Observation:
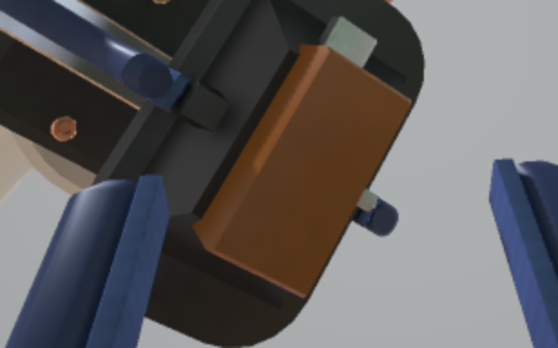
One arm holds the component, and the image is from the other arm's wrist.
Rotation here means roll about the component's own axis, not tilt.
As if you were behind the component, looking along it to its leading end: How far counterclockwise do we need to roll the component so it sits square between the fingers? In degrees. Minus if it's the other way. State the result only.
2

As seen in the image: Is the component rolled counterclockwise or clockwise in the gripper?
Counterclockwise
